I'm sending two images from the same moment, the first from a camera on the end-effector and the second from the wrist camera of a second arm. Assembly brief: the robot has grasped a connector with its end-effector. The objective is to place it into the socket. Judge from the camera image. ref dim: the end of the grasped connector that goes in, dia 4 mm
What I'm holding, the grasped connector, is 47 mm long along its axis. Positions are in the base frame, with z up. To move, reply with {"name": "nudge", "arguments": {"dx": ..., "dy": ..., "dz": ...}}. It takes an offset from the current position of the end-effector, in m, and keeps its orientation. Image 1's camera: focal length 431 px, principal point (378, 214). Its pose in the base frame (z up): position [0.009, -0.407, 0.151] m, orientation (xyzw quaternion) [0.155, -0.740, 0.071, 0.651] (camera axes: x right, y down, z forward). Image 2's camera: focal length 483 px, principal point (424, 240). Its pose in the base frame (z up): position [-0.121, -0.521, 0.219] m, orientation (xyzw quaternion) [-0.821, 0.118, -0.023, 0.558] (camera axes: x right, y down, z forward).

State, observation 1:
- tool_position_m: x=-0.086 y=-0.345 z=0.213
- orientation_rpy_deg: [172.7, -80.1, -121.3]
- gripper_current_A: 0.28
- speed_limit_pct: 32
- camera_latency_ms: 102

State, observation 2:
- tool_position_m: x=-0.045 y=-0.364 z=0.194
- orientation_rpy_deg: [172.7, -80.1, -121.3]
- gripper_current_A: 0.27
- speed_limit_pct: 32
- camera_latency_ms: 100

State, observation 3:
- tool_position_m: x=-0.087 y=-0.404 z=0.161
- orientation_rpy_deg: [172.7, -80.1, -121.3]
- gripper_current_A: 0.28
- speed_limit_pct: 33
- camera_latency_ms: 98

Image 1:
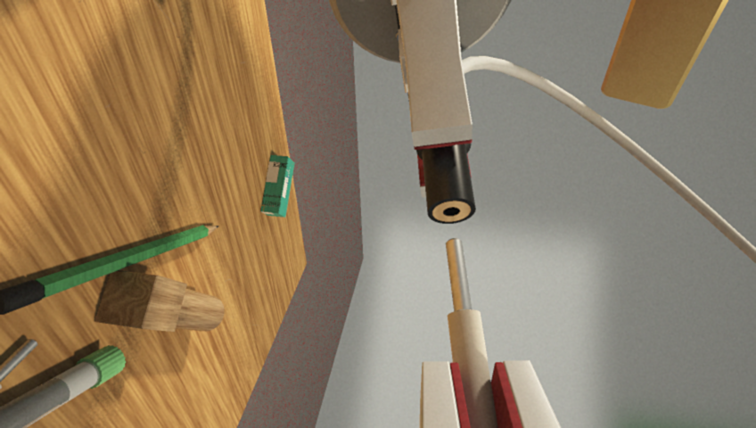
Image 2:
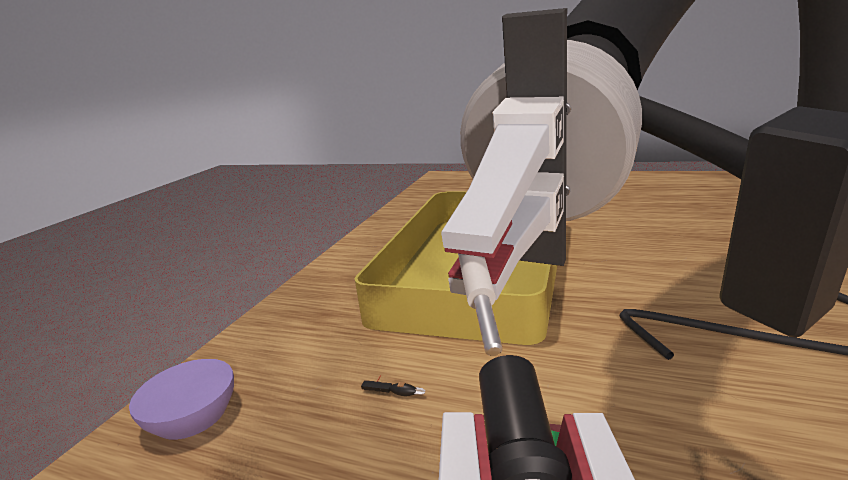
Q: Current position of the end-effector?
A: x=-0.087 y=-0.404 z=0.161
